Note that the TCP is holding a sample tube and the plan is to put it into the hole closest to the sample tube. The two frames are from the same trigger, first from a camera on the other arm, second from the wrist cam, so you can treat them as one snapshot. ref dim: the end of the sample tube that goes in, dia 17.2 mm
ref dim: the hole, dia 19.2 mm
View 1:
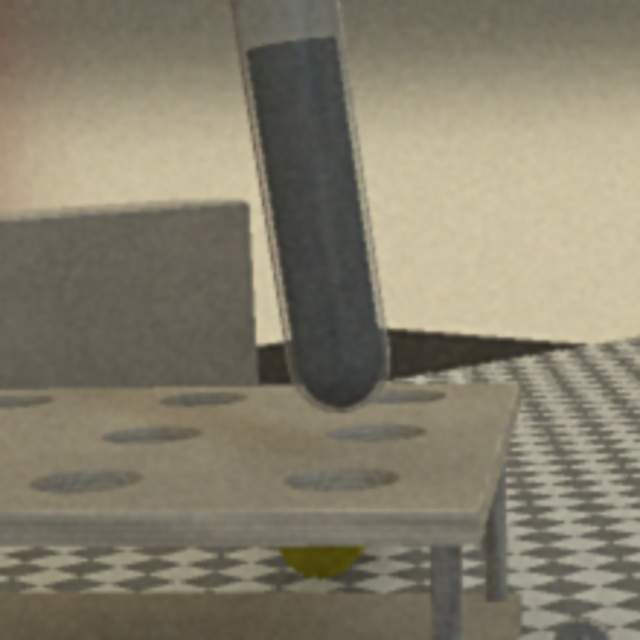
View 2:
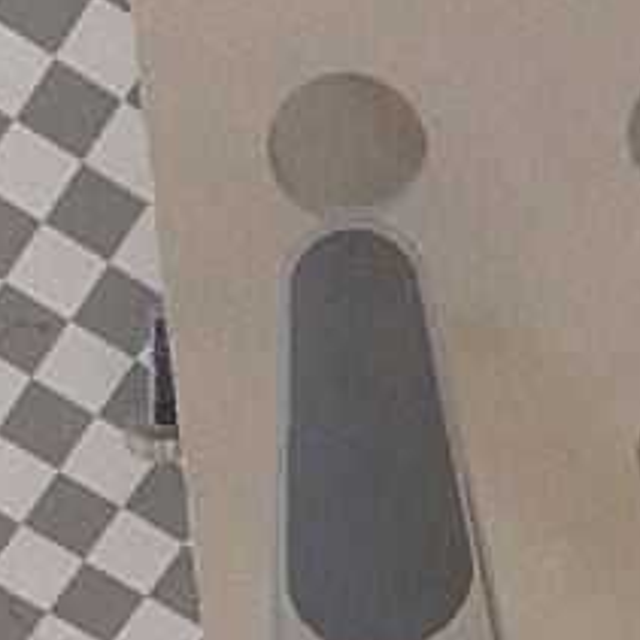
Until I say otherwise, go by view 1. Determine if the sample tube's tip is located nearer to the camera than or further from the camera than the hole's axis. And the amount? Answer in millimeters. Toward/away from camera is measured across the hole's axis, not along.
Further, 10 mm
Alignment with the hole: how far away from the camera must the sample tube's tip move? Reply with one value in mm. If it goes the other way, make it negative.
-10
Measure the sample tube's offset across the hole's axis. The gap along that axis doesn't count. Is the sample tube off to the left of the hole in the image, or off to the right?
It's off to the right.
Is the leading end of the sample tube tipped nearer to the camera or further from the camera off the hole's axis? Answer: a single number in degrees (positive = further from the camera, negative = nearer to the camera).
-2
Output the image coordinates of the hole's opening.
(341, 479)
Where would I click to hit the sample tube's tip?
(346, 411)
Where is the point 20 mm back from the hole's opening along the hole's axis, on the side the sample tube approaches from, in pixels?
(336, 356)
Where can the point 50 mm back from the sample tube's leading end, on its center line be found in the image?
(300, 105)
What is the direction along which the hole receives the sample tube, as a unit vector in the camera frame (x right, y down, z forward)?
[0.03, 0.97, 0.26]
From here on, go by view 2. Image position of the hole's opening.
(347, 149)
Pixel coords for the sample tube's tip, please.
(350, 262)
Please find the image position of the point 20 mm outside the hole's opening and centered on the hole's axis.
(332, 212)
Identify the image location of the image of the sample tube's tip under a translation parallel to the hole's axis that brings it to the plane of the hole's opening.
(356, 231)
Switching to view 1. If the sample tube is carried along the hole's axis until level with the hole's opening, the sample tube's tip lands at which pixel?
(348, 466)
